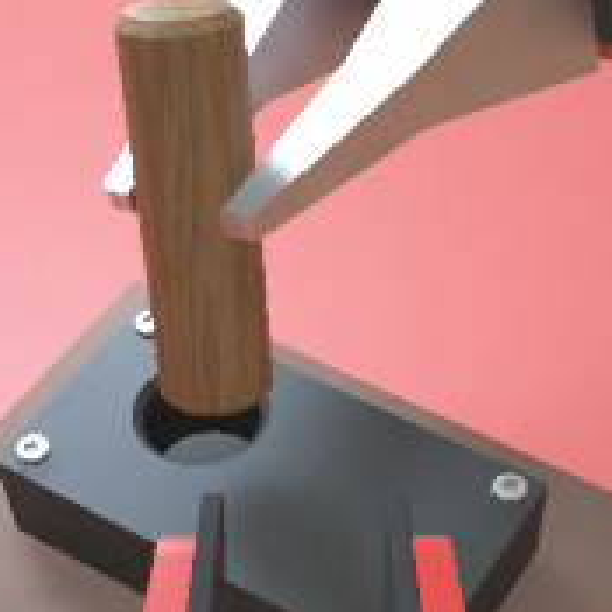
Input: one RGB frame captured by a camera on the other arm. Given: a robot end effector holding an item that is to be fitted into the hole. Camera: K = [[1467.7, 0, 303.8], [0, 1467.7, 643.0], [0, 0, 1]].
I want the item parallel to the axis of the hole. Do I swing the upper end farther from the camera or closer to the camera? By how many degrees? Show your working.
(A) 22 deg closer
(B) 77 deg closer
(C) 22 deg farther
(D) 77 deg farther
Tip at [218, 395]
50 mm back along its center line: [189, 116]
If it were straight, that would be at [191, 175]
The difference has a component of 77.5 px farther from the camera
At about 4.15 px/mm, that's 77.5 / 4.15 = 18.7 mm
Its upper end leans asin(18.7 / 50) = 22° that way, so its tip points closer to the camera
Final answer: A

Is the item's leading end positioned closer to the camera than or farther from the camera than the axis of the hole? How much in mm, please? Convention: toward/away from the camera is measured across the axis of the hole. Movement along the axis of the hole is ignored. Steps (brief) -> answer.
Tip at [218, 395], hole at [201, 411]
Gap along the axis ≈ 18.4 mm
Pushed straight in, it lands at [225, 459]
Its miss has a component of 50.8 px closer to the camera
Scale that way ≈ 3.9 px/mm
Offset = 50.8 / 3.9 = 13.0 mm
Final answer: 13.0 mm closer
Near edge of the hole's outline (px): [207, 457]
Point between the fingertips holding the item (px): [175, 215]
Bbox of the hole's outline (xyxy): [141, 366, 261, 457]
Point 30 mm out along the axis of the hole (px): [186, 300]
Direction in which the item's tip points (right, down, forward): [0.06, 0.81, 0.58]
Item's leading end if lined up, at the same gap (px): [192, 345]
